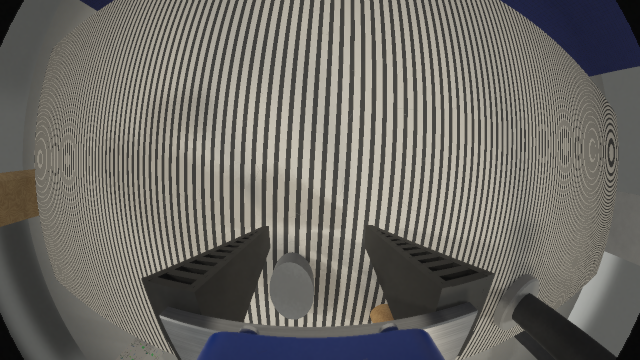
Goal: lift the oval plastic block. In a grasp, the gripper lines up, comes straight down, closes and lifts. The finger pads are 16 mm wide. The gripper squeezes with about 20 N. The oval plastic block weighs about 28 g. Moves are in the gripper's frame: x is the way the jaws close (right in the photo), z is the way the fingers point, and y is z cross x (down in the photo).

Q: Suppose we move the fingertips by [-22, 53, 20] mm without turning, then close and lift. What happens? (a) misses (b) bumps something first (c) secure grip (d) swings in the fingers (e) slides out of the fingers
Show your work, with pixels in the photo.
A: Open fingertips: [255, 283] and [331, 284]
Their height above the table: 5 mm
Way in: clear.
The fingers overlap it by 13 mm from their tips.
Width at the pads: 36 mm
Once gripped, the pads press on it head-on.
Weight: about 28 g
Center of mass: [292, 287], 0 mm horizontally from the middle of where it's gripped
The pads can hold that.
Answer: c

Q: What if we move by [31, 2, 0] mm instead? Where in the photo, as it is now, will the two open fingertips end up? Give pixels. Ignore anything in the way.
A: [313, 240] and [405, 235]
